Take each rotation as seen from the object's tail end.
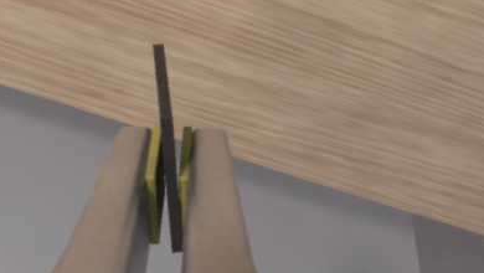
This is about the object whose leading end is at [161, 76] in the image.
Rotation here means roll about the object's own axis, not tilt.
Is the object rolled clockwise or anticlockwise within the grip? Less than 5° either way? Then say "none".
clockwise

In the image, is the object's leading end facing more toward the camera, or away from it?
toward
